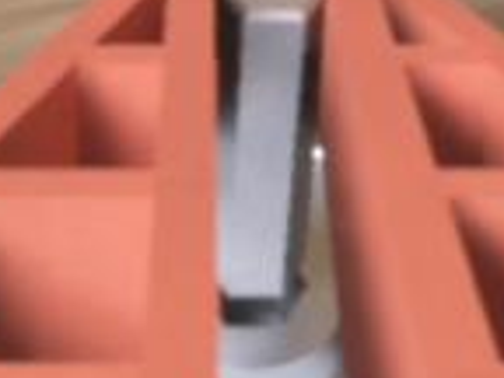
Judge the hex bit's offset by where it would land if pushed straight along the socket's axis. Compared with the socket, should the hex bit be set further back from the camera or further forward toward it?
Further forward
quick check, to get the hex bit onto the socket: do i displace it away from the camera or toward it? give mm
toward the camera, 0.6 mm
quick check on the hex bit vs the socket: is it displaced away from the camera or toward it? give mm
away from the camera, 0.6 mm
